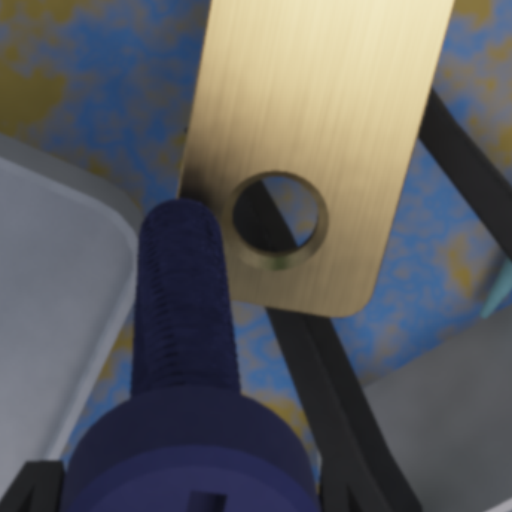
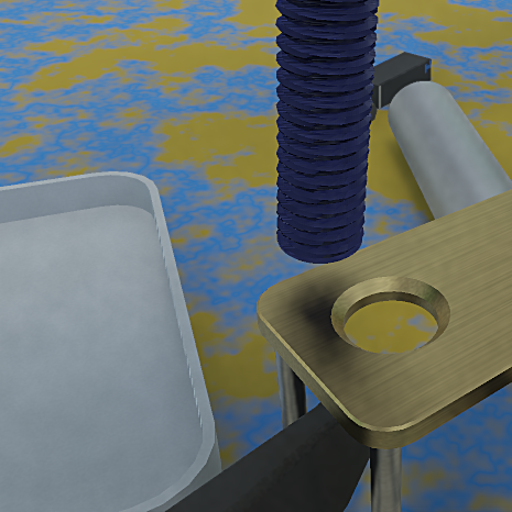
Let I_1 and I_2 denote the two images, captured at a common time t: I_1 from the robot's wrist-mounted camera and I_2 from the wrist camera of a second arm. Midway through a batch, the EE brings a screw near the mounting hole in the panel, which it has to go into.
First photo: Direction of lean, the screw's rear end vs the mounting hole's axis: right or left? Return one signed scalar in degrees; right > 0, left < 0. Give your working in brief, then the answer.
Tip at [180, 235]
50 mm back along its center line: [184, 357]
If it were straight, that would be at [162, 367]
The difference has a component of 22.2 px right
At about 6.66 px/mm, that's 22.2 / 6.66 = 3.3 mm
Its rear end leans asin(3.3 / 50) = 4° that way, so its tip points left
Answer: +4

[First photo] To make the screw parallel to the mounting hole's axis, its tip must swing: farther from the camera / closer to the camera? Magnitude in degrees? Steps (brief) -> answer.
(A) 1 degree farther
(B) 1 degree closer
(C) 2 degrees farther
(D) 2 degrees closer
If it were straight, the screw would be seen about 23° from end-on
It's seen about 21° from end-on
Its rear end leans 23 - 21 = 2° closer to the camera, so its tip points farther from the camera
Answer: D
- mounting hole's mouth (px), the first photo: [275, 221]
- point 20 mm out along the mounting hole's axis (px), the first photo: [277, 264]
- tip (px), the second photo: [320, 239]
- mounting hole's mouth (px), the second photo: [391, 312]
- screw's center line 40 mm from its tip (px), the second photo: [327, 35]
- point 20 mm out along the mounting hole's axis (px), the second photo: [391, 218]
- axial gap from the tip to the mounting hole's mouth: 7.1 mm
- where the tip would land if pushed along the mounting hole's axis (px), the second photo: [322, 270]
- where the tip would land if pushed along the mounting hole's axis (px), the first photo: [182, 221]
